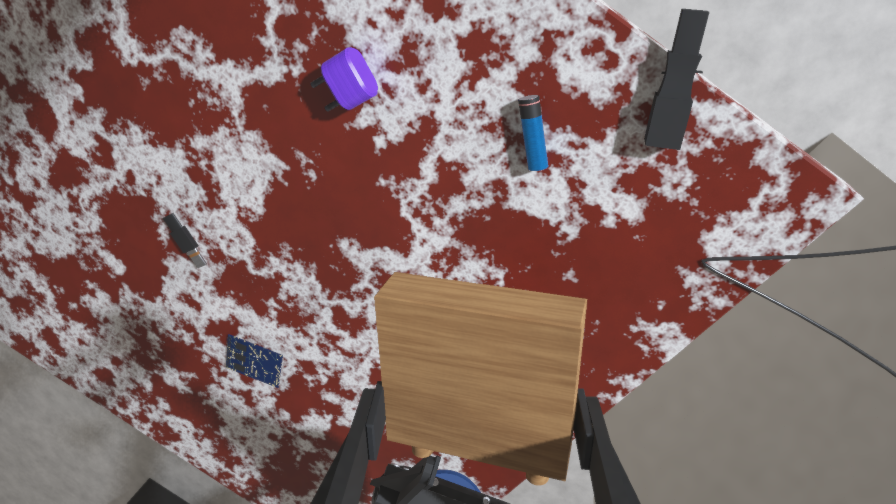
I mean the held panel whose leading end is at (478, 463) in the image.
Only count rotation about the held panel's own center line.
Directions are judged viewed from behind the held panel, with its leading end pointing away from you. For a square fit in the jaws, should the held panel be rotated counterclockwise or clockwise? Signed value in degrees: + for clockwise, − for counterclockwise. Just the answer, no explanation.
-14

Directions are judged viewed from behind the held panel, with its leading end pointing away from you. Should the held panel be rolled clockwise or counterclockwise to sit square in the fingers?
counterclockwise

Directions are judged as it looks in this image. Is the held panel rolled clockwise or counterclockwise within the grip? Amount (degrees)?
clockwise, 14°
